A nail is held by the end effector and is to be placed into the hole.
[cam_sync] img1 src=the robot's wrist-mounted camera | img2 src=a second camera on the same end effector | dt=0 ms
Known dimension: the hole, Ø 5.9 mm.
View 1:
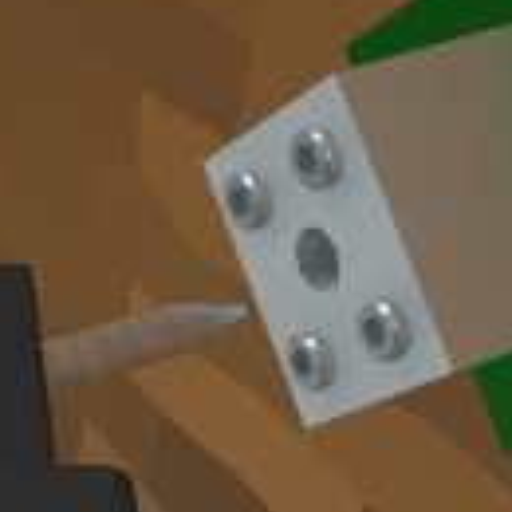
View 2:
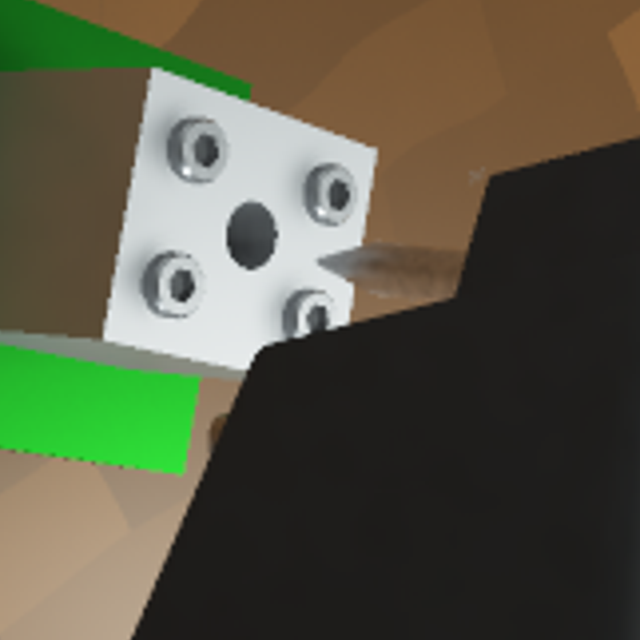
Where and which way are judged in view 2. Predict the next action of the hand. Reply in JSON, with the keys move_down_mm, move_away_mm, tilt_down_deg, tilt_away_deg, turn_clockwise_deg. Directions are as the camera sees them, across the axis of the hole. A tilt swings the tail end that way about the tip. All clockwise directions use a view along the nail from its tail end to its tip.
{"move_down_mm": -1.9, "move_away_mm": 2.8, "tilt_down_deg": -3, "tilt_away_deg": -1, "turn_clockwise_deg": 0}
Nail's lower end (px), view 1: [244, 309]
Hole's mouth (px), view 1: [317, 259]
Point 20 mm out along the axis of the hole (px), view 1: [130, 319]
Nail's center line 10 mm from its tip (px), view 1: [149, 338]
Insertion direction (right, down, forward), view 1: [0.87, -0.29, 0.39]
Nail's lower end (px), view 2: [318, 261]
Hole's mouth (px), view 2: [252, 235]
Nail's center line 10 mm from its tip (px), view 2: [411, 271]
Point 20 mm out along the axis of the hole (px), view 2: [429, 242]
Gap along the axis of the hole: 10.7 mm
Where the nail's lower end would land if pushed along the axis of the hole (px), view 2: [226, 256]
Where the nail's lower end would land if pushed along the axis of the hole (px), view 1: [342, 277]
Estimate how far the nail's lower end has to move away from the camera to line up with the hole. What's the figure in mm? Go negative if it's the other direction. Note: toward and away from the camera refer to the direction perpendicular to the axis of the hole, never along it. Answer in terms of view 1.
+2.6
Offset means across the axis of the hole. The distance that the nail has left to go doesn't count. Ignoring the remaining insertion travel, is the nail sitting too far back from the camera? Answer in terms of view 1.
No.
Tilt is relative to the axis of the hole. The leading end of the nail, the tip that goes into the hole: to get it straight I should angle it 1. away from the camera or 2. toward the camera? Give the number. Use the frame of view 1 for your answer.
2
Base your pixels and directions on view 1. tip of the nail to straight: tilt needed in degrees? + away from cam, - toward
-2°
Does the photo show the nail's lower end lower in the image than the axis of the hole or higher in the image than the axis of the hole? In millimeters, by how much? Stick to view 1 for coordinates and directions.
2.2 mm lower
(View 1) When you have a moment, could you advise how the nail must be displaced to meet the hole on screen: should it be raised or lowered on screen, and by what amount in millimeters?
Raised, 2.2 mm
